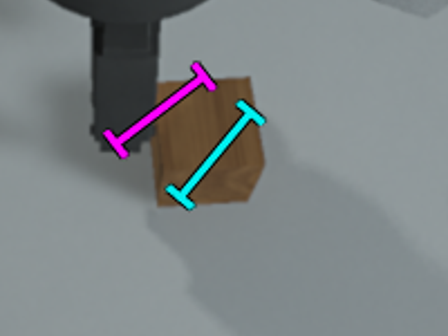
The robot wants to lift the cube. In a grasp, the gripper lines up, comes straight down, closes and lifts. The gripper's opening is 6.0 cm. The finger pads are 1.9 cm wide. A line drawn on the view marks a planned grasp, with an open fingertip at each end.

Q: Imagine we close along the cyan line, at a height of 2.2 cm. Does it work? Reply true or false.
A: false
